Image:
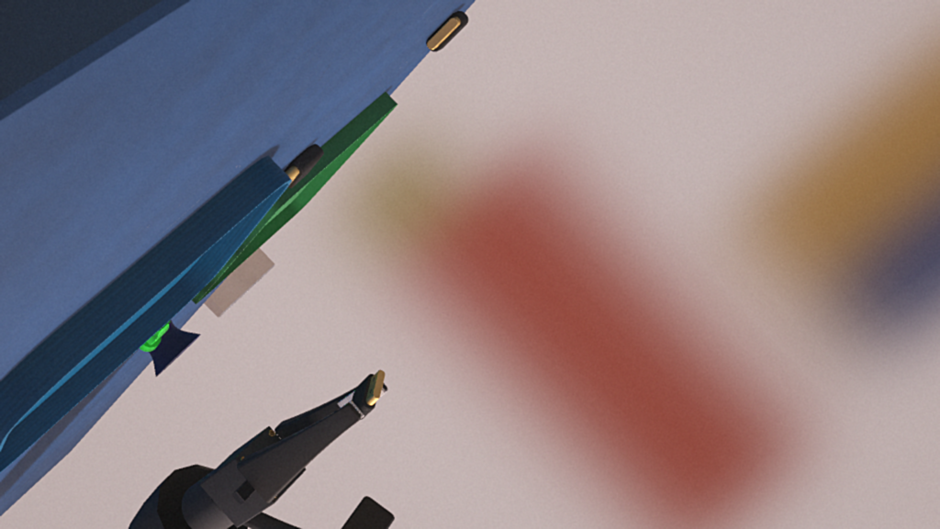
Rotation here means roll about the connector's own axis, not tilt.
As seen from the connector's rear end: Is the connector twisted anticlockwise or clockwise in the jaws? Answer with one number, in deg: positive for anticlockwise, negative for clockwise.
-22

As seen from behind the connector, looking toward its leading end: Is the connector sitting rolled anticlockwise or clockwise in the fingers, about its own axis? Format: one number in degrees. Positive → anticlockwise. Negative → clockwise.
-22
